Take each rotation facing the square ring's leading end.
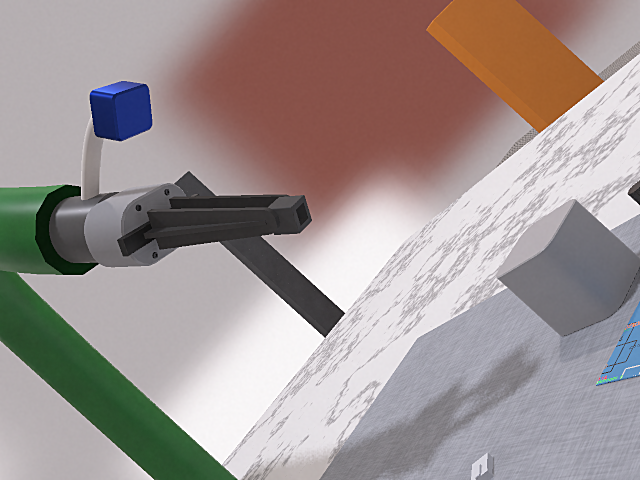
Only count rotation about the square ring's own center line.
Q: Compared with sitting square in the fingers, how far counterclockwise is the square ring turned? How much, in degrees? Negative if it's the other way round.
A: 4
